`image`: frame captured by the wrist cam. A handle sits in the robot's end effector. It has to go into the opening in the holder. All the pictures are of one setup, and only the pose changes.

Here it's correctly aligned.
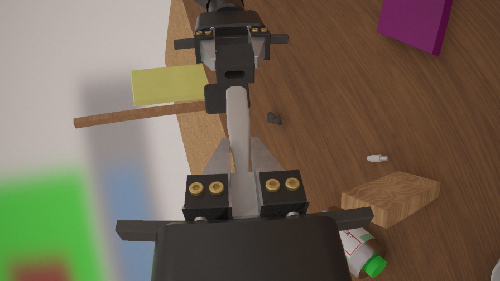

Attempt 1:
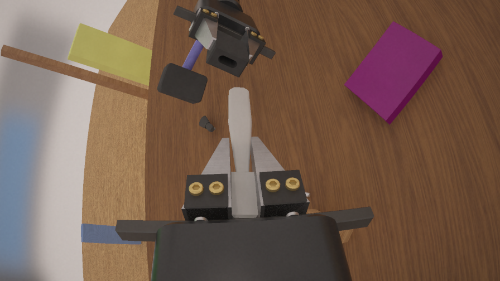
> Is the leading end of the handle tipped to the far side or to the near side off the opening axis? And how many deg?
0°
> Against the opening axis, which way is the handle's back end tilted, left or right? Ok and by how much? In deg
Left, 2°
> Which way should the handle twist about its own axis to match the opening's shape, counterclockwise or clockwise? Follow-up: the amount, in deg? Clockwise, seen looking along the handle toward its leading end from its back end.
Clockwise, 26°
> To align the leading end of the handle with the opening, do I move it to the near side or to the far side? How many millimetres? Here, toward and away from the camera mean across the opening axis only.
Near side, 8.4 mm
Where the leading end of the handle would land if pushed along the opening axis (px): (236, 70)

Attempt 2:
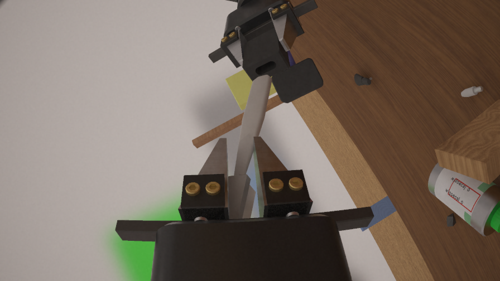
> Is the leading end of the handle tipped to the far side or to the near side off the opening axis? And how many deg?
Near side, 5°
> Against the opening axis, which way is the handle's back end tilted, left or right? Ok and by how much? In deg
Left, 9°
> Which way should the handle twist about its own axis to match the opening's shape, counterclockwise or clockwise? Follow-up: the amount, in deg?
Counterclockwise, 6°
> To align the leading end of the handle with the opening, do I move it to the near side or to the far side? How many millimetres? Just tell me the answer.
Near side, 1.1 mm
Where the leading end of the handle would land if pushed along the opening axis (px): (262, 69)

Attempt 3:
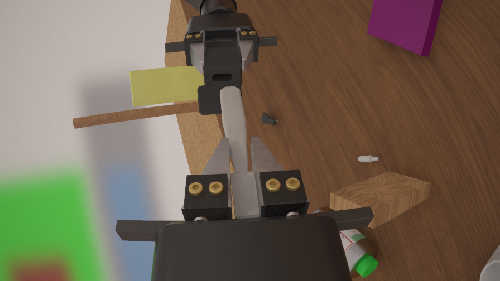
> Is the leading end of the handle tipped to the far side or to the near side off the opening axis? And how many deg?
0°
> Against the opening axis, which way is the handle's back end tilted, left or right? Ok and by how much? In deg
Right, 3°
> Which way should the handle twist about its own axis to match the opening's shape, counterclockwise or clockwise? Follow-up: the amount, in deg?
0°
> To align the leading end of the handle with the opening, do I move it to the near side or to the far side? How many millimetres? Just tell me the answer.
Far side, 4.4 mm
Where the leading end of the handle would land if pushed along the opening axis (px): (229, 72)

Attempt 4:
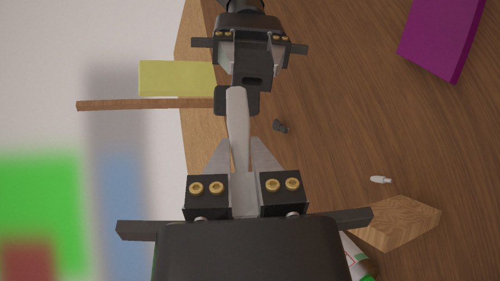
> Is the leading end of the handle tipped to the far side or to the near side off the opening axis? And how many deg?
0°
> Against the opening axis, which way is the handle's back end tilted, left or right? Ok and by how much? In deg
Right, 4°
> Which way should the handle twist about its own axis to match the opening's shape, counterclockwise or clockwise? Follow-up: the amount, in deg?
Clockwise, 5°
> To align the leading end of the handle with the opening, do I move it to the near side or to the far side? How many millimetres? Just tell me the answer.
Far side, 0.8 mm
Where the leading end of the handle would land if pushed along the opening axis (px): (236, 80)

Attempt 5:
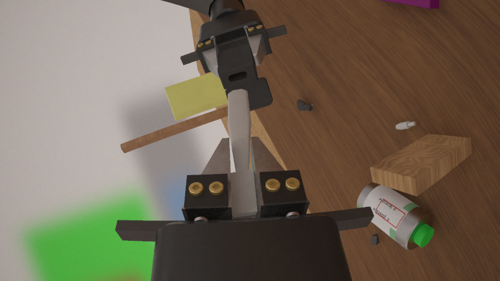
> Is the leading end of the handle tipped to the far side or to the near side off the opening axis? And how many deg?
Far side, 3°
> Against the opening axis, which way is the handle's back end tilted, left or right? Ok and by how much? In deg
Left, 1°
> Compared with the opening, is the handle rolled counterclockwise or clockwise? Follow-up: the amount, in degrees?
Clockwise, 7°
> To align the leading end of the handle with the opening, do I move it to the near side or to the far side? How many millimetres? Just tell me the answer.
Far side, 4.6 mm
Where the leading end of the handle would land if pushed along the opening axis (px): (236, 71)

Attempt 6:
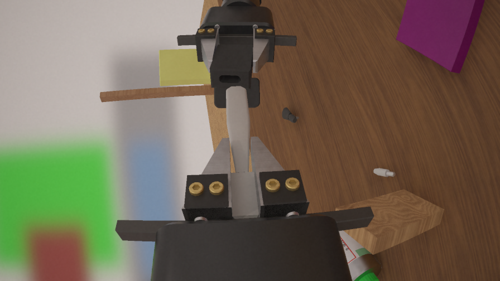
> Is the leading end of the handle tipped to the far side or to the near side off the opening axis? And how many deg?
Far side, 5°
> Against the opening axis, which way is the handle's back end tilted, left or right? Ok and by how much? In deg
Right, 7°
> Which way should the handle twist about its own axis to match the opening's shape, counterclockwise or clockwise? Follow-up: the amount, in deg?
0°
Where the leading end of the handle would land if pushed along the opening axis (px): (237, 80)

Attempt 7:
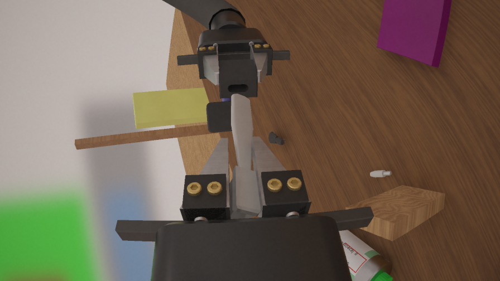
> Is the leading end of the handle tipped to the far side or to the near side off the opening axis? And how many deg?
Far side, 2°
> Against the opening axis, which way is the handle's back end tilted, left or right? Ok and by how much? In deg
Left, 1°
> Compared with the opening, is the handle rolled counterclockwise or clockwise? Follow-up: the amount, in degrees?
Clockwise, 24°
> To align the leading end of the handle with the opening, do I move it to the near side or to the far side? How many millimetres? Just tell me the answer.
Far side, 1.1 mm
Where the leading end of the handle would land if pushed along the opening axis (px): (239, 86)
